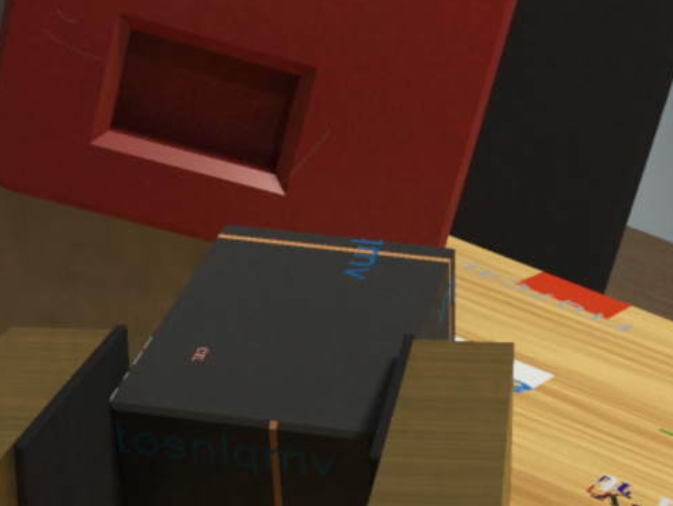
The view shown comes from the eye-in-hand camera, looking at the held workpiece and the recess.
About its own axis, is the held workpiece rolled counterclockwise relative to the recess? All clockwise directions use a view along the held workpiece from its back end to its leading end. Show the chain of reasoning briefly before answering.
Across its leading end, its midline runs from (237, 283) to (451, 307)
Matched to the recess, that would run from (239, 259) to (447, 331)
So it's rolled about 15° counterclockwise
=> yes

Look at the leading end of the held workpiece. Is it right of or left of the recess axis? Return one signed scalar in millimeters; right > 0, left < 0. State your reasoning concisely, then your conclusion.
Leading end at (343, 295), recess at (203, 105)
Gap along the axis ≈ 78.1 mm
Pushed straight in, it lands at (331, 136)
Its miss has a component of 126.3 px right
Scale that way ≈ 7.23 px/mm
Offset = 126.3 / 7.23 = 17.5 mm
=> +17.5

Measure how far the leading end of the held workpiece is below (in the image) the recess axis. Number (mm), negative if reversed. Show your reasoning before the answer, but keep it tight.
Leading end at (343, 295), recess at (203, 105)
Gap along the axis ≈ 78.1 mm
Pushed straight in, it lands at (331, 136)
Its miss has a component of 34.1 px down in the image
Scale that way ≈ 7.16 px/mm
Offset = 34.1 / 7.16 = 4.8 mm
=> +4.8

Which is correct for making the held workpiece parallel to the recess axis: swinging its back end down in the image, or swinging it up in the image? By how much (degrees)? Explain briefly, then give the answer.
Leading end at (343, 295)
30 mm back along its center line: (253, 470)
If it were straight, that would be at (351, 397)
The difference has a component of 77.1 px down in the image
At about 10.98 px/mm, that's 77.1 / 10.98 = 7.0 mm
Its back end leans asin(7.0 / 30) = 13° that way, so its leading end points up in the image
=> up, 13°

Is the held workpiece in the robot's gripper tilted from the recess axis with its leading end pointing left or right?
right

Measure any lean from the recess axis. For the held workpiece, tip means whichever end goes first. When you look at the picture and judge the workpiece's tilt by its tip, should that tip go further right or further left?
The tip should go further left.
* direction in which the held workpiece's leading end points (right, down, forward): [0.17, -0.57, 0.80]
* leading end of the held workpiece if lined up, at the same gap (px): (161, 255)
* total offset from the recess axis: 18.1 mm
